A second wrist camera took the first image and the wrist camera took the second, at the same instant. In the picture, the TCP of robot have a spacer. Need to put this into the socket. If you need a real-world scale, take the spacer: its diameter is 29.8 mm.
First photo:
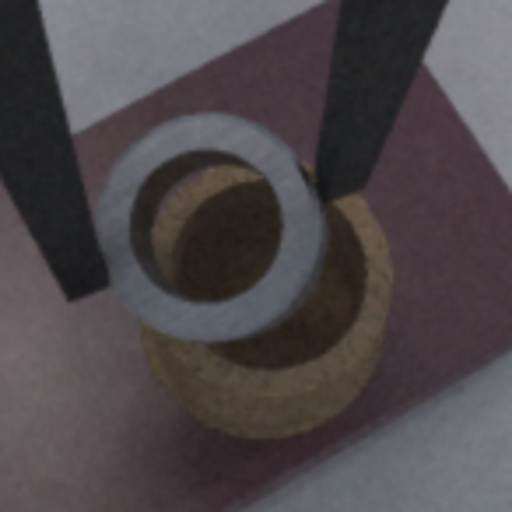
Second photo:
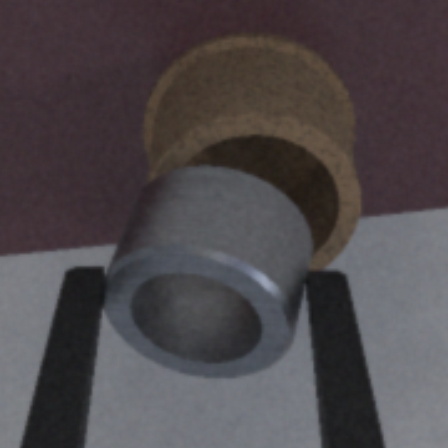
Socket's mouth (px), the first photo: (268, 272)
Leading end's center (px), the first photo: (222, 236)
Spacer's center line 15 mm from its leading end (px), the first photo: (208, 227)
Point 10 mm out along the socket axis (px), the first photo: (271, 254)
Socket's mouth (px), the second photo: (253, 209)
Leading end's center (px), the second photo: (220, 236)
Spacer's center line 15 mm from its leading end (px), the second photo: (199, 305)
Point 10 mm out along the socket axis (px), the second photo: (255, 243)
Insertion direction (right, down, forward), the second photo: [0.02, -0.55, 0.84]
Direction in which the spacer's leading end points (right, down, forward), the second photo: [0.23, -0.66, 0.72]
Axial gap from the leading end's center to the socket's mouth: 13.8 mm
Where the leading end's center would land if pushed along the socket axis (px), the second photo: (220, 189)
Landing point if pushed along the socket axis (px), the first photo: (222, 263)

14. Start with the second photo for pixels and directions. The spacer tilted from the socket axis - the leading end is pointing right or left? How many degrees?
Right, 12.5°

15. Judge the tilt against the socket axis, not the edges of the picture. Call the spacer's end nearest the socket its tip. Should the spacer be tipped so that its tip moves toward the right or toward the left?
Its tip should move toward the left.

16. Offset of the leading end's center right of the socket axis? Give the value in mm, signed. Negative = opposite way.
-5.7

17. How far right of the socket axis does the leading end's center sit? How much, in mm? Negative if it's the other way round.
-5.7

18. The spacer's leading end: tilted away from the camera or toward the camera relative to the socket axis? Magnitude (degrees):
Toward, 8.6°

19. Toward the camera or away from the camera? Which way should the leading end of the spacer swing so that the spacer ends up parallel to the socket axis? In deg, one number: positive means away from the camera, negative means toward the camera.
8.6

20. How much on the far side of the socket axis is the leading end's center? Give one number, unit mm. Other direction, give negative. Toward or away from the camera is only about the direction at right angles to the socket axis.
-4.3
